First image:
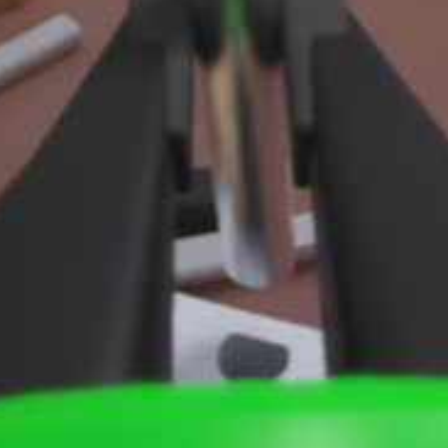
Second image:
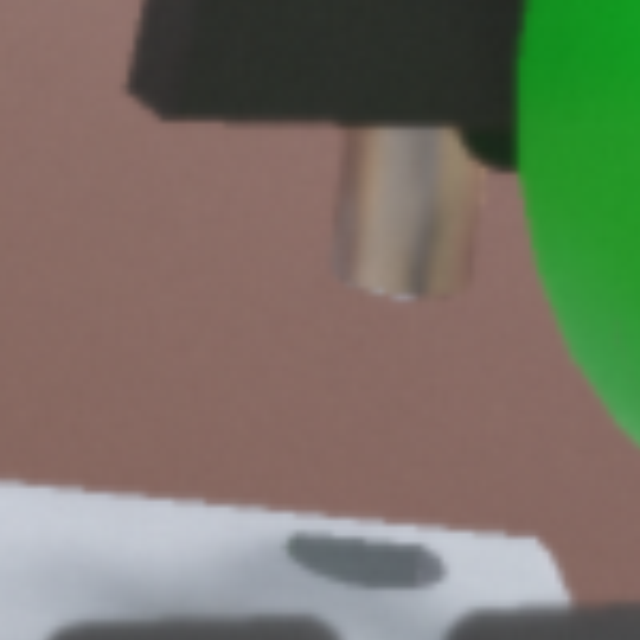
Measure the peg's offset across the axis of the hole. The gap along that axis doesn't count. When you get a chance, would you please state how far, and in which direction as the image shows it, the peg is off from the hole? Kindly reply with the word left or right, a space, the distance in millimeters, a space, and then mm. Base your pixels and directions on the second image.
left 1 mm
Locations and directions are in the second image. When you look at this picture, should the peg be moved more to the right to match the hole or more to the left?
right
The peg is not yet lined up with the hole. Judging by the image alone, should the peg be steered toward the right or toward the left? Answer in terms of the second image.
Toward the right
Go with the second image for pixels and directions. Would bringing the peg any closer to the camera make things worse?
No
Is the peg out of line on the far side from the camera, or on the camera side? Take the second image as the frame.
On the far side from the camera, 5 mm.
